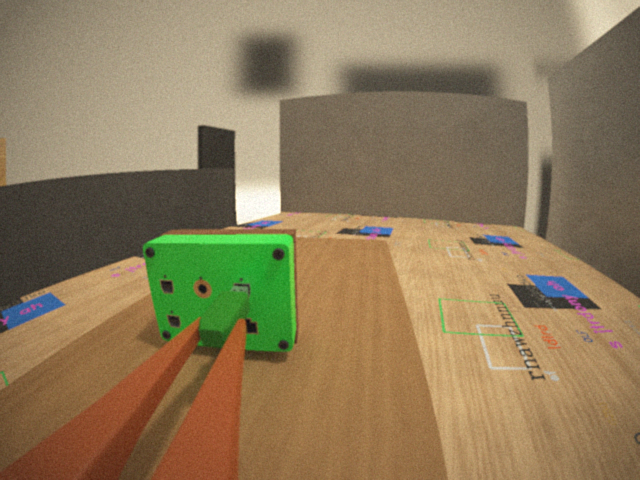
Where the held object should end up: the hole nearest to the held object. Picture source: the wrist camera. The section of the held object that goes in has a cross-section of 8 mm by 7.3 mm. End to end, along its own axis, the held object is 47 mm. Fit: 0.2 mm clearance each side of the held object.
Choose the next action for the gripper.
It's lined up and straight, so guide it straight in.

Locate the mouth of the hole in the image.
(242, 290)

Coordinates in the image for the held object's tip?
(241, 292)

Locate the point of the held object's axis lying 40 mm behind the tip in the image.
(217, 330)

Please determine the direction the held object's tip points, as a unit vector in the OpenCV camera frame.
[0.00, -0.22, 0.97]

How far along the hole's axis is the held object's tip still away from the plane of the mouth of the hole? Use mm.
2 mm

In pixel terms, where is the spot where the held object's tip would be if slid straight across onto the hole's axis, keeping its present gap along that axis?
(241, 292)

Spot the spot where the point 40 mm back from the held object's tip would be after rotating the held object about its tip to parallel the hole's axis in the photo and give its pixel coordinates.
(217, 330)

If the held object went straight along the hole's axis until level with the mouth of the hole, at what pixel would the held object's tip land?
(242, 290)
